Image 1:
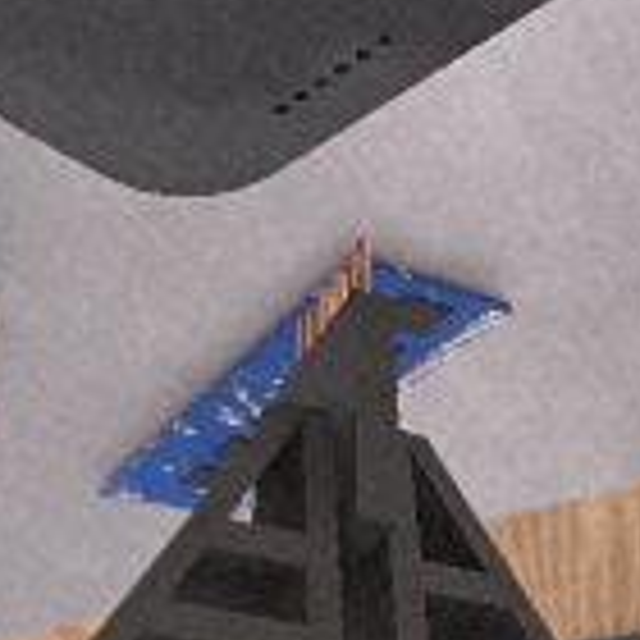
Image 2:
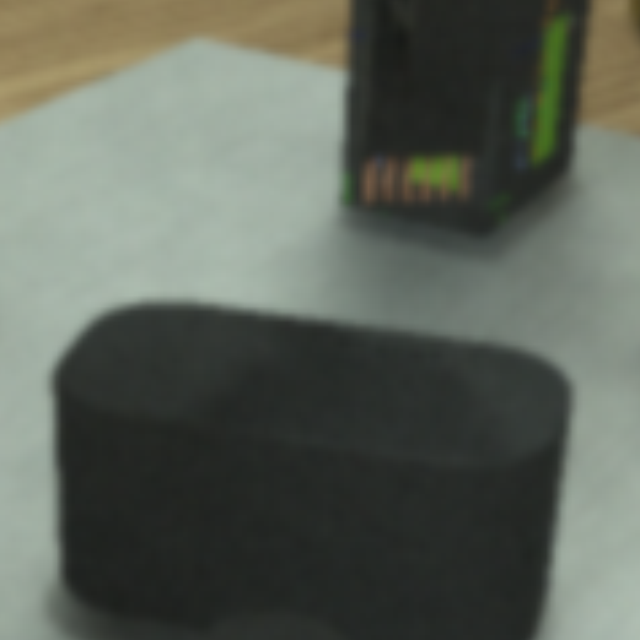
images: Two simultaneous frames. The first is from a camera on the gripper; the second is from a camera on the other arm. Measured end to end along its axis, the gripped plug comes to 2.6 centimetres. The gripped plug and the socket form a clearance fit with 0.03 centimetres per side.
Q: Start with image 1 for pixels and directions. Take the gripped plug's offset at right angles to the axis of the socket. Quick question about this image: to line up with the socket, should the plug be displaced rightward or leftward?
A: It should be displaced rightward.
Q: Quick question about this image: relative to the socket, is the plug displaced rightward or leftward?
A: It's displaced leftward.
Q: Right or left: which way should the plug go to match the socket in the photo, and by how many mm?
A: Right, 2.0 mm
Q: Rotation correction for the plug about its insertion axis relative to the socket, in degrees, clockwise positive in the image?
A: +26.2
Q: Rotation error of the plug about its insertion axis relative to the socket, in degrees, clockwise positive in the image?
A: -26.2
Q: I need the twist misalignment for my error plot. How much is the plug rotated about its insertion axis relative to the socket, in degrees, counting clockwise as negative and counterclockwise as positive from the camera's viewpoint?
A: 26.2°
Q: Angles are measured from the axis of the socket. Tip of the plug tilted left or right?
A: Right
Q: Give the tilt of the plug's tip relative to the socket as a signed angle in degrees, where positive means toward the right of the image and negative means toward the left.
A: +4.6°
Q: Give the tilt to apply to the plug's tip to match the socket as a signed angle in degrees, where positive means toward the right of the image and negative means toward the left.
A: -4.6°
